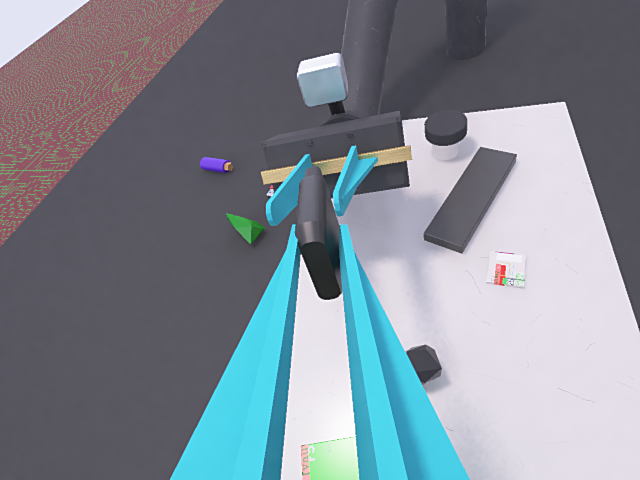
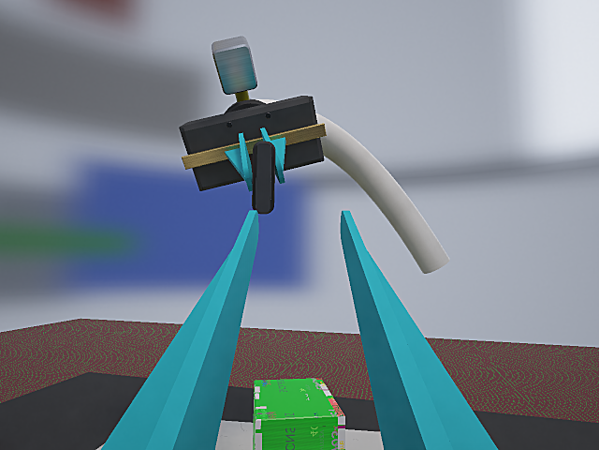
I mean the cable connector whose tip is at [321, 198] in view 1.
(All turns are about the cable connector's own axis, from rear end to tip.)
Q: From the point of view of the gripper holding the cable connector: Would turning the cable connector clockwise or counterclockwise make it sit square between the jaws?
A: clockwise
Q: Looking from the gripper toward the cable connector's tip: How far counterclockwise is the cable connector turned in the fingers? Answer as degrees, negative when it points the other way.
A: 16
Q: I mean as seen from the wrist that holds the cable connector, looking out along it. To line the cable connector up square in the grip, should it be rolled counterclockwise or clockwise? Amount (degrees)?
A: clockwise, 16°
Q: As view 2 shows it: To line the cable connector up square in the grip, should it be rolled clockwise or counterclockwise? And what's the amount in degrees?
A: counterclockwise, 16°
